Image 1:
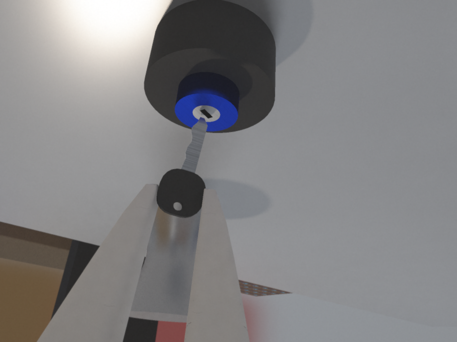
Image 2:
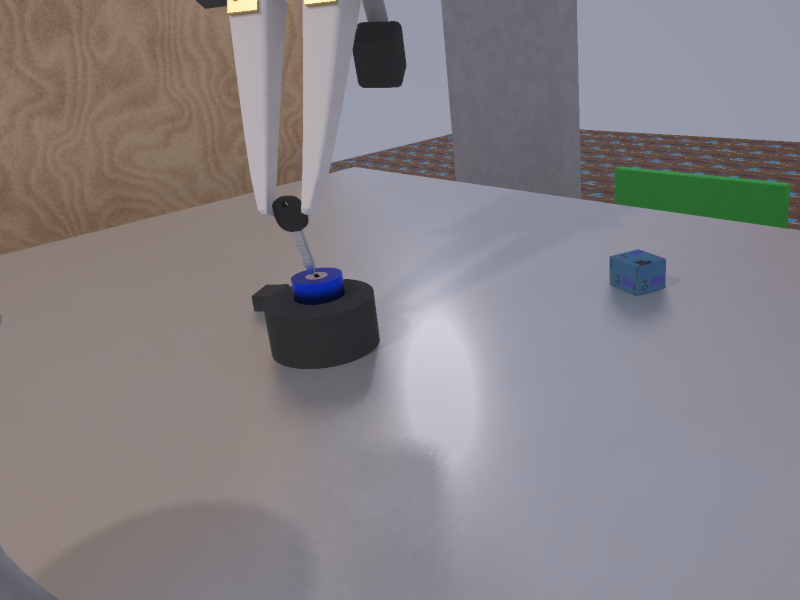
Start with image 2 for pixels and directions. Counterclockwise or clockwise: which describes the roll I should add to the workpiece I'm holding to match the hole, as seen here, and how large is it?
Clockwise, 40.5°.
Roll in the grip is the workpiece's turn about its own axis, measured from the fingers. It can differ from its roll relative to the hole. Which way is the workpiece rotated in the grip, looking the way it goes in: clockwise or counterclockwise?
clockwise
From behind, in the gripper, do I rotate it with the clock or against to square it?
against
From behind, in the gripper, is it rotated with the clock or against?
with
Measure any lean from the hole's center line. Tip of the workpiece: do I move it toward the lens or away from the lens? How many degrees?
Toward the lens, 4.3°
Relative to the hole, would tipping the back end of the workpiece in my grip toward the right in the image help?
Yes
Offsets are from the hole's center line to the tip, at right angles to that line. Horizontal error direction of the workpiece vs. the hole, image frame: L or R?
L
